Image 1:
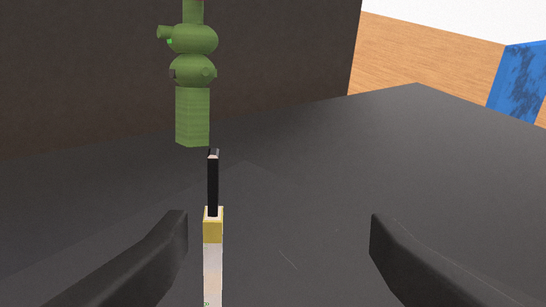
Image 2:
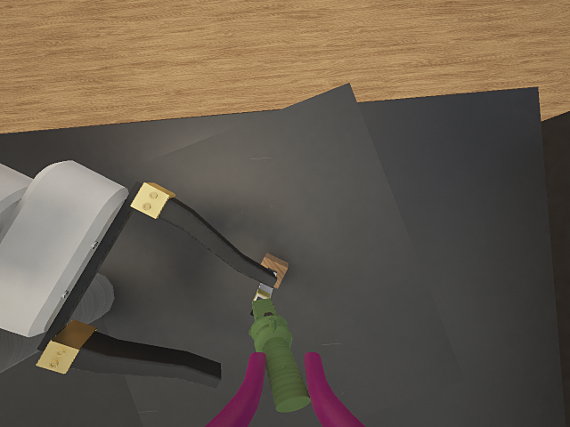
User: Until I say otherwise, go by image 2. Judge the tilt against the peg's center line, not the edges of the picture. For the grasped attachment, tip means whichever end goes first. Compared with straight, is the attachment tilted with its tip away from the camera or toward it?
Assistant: It's tilted with its tip toward the camera.
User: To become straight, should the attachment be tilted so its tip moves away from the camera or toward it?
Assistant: It should be tilted so its tip moves away from the camera.
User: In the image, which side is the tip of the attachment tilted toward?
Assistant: Left
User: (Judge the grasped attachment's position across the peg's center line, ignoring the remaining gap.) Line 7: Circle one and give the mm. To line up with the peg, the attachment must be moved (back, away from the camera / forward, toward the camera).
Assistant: Back, away from the camera, 8 mm
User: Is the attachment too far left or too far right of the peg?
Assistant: right
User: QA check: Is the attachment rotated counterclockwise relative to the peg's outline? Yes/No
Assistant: Yes
